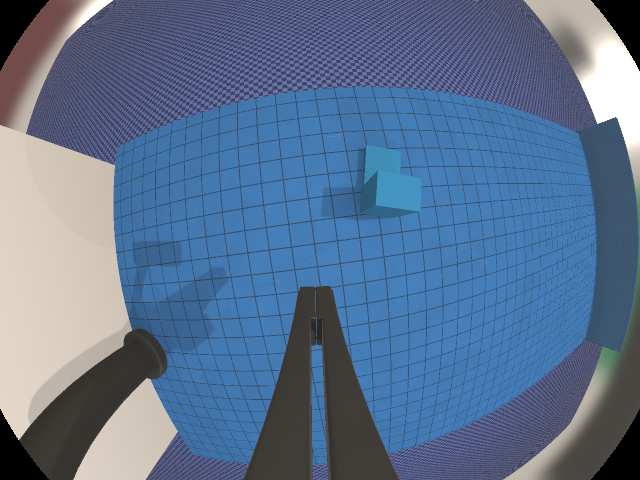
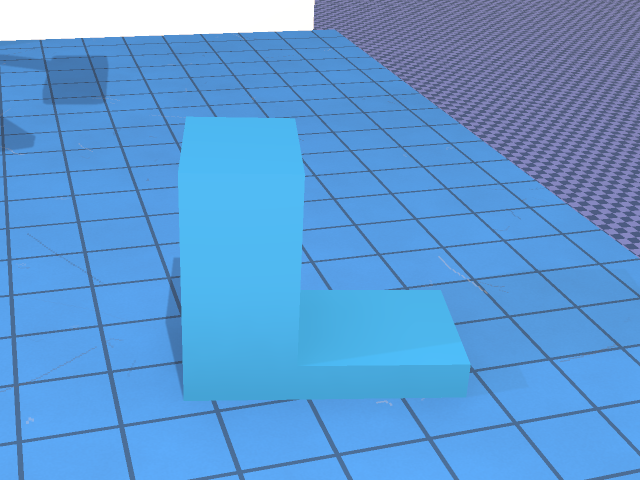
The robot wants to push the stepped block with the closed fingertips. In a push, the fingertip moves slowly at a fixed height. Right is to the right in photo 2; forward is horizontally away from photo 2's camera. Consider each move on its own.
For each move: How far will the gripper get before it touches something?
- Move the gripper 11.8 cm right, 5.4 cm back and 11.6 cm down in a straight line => About 13.2 cm
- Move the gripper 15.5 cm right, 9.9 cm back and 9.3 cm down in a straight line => All the way
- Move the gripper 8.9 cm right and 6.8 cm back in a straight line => All the way
